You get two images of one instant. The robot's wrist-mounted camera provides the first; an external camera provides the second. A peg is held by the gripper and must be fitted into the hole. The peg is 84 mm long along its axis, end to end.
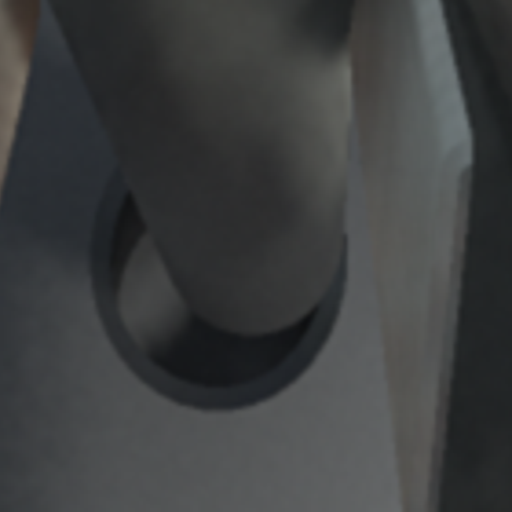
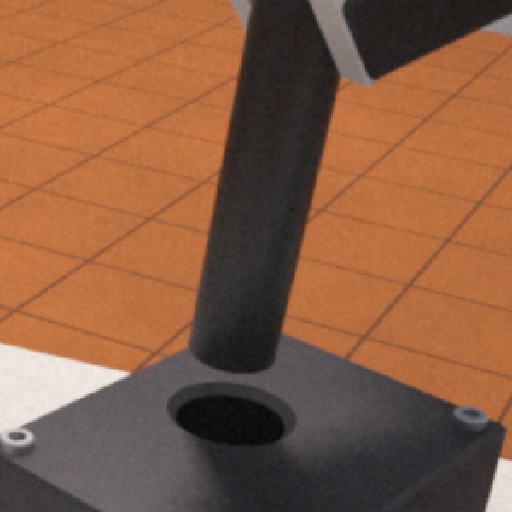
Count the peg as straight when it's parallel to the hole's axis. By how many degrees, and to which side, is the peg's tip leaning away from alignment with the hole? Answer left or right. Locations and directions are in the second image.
3 degrees, left
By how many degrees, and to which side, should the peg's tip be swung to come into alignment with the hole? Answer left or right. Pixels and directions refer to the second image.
3 degrees, right
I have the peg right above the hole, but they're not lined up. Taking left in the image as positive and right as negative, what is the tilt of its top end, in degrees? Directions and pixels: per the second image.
-3°
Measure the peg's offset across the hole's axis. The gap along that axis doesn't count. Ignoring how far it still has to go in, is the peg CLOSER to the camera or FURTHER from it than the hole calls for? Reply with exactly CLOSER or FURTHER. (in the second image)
FURTHER
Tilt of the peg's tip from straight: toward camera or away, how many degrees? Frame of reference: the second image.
Away, 4°
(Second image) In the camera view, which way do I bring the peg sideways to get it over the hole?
To the right
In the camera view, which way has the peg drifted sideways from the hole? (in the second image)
To the left
